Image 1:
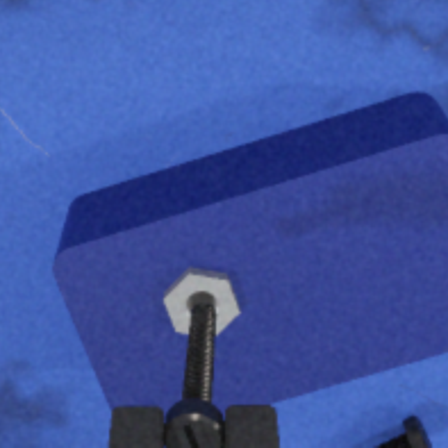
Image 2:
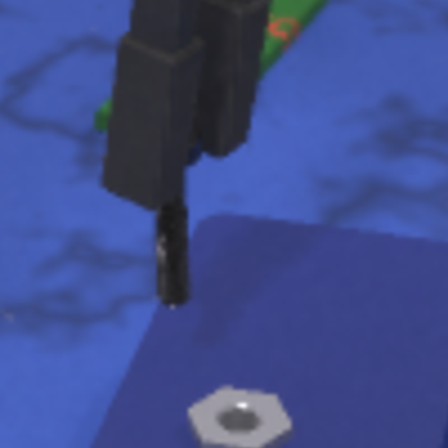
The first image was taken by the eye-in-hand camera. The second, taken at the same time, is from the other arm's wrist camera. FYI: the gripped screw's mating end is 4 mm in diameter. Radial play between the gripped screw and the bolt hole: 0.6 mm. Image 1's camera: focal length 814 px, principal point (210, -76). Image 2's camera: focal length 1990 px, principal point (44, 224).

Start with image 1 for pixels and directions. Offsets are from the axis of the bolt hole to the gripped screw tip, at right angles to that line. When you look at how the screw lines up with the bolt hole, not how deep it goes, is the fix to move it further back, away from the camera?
Yes
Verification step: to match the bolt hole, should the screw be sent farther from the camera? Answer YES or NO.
YES
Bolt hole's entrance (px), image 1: (201, 306)
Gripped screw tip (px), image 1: (203, 313)
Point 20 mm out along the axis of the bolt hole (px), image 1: (202, 400)
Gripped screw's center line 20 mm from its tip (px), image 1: (194, 422)
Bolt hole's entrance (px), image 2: (239, 417)
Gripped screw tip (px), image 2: (174, 298)
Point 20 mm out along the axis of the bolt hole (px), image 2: (242, 277)
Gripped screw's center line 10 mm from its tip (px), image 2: (171, 228)
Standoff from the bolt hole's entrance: 13.7 mm
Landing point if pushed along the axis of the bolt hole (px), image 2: (174, 391)
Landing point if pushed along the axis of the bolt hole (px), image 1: (203, 256)
